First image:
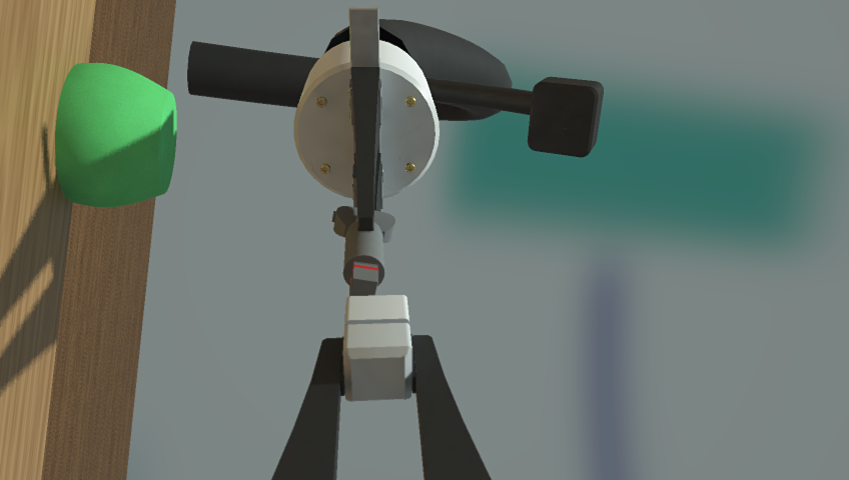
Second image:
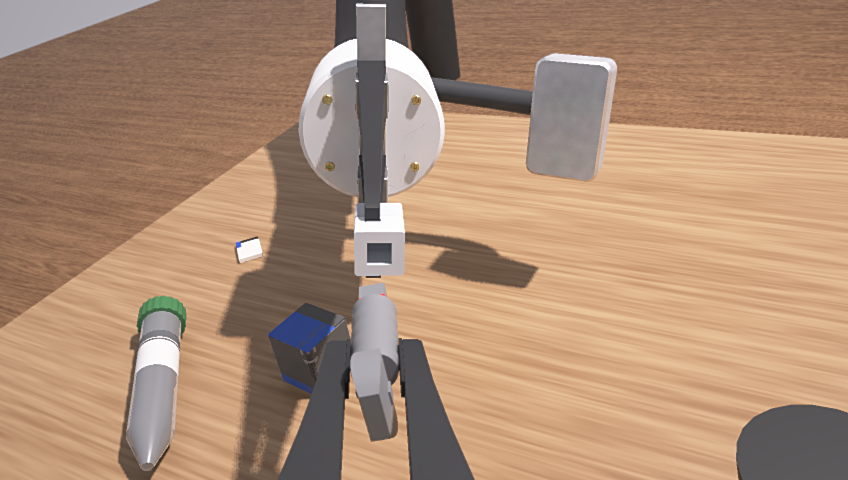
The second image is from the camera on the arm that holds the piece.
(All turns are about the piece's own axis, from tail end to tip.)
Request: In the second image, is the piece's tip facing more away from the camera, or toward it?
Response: away
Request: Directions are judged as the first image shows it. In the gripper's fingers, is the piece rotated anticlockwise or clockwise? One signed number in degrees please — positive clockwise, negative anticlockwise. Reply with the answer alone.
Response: 12
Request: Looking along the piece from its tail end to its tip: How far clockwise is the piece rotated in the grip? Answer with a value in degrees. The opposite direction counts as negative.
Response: -12
